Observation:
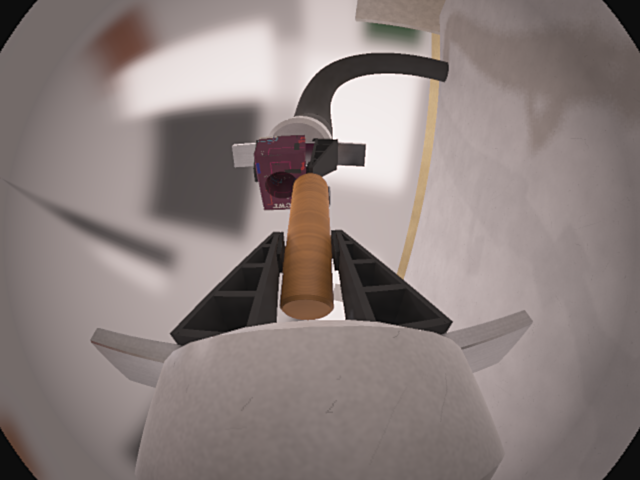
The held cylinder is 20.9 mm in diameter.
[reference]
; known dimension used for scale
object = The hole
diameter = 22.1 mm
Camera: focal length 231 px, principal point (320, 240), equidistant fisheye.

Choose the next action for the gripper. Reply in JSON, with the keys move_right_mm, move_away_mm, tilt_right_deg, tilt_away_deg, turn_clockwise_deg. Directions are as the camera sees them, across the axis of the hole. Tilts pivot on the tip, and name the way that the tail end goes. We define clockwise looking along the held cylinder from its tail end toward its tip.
{"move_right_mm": -18.4, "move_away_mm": 5.8, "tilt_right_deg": 3, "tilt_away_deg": 2, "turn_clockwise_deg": 0}
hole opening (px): (281, 185)
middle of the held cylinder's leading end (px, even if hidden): (310, 187)
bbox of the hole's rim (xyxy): [265, 171, 298, 198]
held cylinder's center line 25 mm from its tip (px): (309, 213)
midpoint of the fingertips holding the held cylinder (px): (307, 240)
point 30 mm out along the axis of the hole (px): (278, 217)
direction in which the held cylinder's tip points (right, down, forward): [-0.01, -0.73, 0.68]
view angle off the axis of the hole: 36°
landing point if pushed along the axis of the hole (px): (310, 179)
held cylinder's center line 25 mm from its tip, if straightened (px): (312, 214)
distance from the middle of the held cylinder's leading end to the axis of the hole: 19.3 mm
